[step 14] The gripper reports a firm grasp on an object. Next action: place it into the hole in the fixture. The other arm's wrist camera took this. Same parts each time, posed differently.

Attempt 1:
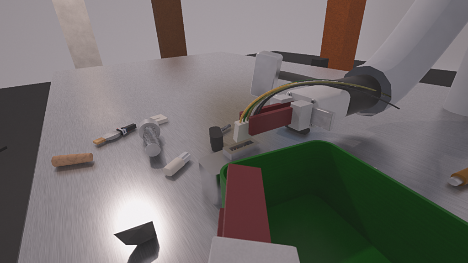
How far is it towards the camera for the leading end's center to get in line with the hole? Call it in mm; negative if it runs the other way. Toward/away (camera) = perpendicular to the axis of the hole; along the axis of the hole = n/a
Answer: 0.3

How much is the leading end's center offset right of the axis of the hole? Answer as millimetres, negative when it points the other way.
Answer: 4.9

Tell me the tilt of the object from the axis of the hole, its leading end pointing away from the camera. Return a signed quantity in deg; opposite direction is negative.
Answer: 12

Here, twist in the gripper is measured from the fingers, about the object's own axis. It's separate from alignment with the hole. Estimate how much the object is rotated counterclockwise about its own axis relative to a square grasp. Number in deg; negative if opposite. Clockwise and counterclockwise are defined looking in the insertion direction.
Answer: 0

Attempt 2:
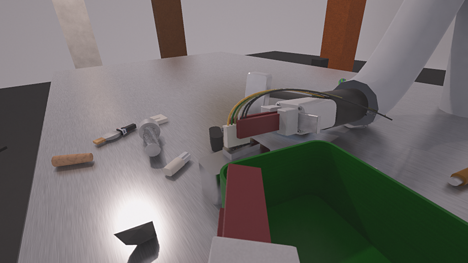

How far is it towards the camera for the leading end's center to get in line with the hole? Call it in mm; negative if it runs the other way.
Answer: -1.6

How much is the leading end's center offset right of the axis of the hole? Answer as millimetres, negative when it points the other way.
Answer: -4.4

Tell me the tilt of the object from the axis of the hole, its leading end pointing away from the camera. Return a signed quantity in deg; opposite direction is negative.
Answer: -11

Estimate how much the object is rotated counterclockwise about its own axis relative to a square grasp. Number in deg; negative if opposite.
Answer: 0

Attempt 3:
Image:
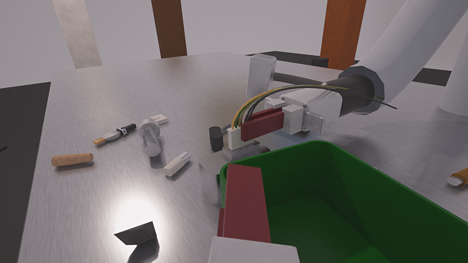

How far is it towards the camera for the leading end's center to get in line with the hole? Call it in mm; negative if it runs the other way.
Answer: 0.0

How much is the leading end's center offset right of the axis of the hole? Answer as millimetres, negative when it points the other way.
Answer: 0.0

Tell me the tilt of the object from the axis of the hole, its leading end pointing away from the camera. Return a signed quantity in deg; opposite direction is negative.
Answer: 0

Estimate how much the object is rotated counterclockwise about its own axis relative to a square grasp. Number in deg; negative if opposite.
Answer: 0

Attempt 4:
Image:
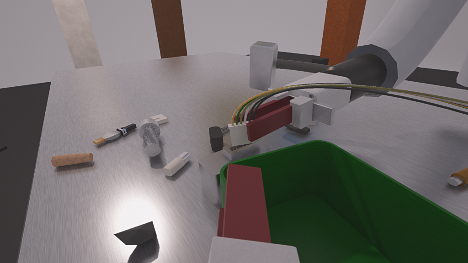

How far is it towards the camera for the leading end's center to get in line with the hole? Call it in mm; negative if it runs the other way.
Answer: -6.0

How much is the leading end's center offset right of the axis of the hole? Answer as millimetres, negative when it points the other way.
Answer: 4.2

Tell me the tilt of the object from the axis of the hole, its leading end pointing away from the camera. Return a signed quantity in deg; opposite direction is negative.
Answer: 4

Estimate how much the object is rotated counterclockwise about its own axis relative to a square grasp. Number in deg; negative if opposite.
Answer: -30
